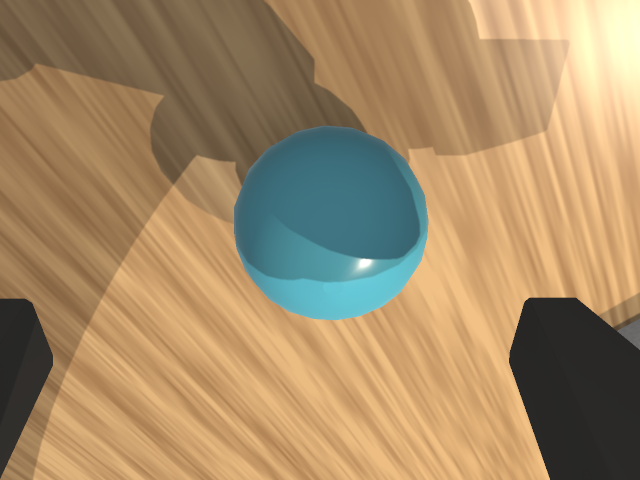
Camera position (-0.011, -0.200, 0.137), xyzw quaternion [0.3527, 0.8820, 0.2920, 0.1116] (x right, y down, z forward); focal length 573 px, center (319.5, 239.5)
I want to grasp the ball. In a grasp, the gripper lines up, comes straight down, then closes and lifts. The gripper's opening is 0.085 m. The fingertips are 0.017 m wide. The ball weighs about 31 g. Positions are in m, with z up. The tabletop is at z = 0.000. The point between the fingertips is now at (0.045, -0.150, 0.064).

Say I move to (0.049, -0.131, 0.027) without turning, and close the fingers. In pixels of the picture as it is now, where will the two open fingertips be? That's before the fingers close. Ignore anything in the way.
(160, 270) and (502, 270)

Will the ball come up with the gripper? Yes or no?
Yes
